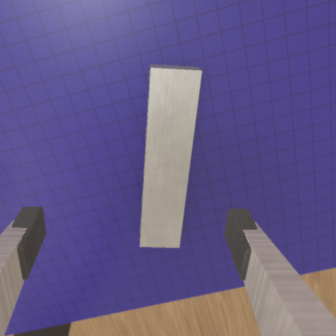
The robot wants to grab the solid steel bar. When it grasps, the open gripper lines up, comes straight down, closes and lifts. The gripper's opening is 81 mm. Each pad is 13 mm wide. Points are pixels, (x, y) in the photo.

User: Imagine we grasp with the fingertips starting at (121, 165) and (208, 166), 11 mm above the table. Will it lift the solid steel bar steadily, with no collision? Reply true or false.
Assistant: true
